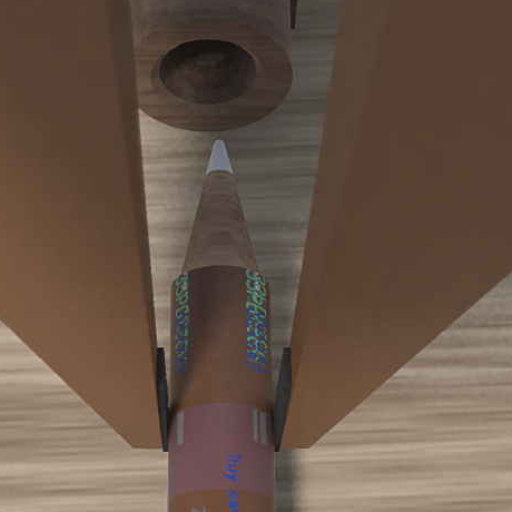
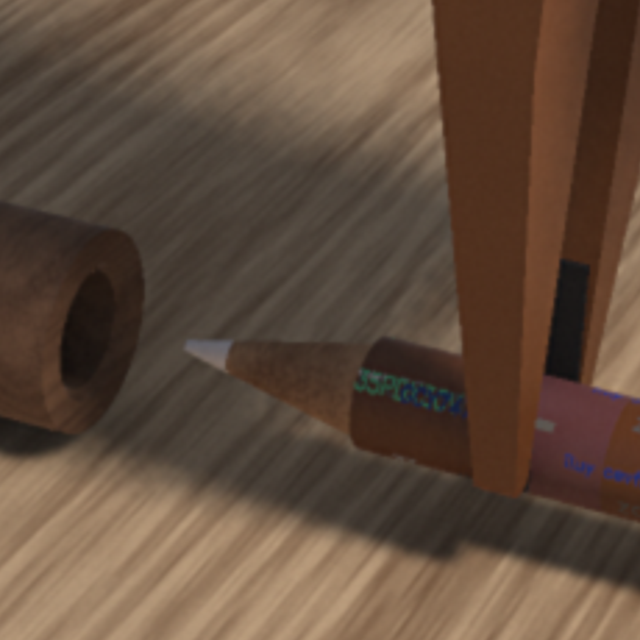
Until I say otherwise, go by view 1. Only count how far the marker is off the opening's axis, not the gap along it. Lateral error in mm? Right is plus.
2 mm
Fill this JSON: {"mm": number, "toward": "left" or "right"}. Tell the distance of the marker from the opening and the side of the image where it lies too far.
{"mm": 2, "toward": "right"}
